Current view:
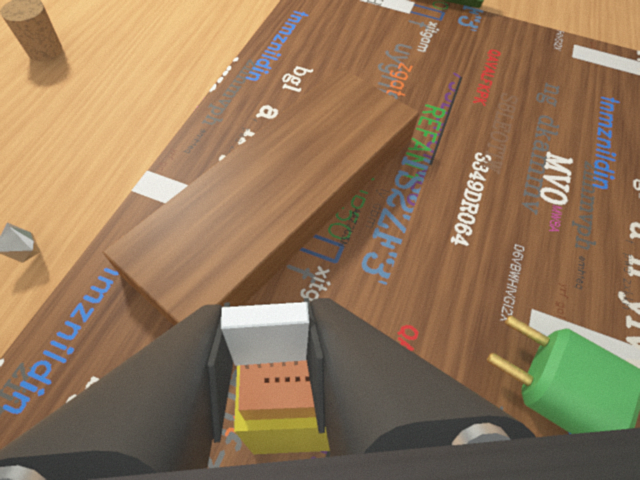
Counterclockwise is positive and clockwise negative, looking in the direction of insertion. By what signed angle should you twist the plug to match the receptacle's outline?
-3°

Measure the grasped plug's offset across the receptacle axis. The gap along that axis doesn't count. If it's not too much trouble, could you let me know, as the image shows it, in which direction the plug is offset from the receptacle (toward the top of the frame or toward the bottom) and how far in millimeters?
Toward the bottom of the frame, 1.5 mm

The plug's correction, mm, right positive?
2.9 mm

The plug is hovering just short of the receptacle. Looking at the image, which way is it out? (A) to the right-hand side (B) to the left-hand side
B

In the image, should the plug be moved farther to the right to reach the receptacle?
Yes
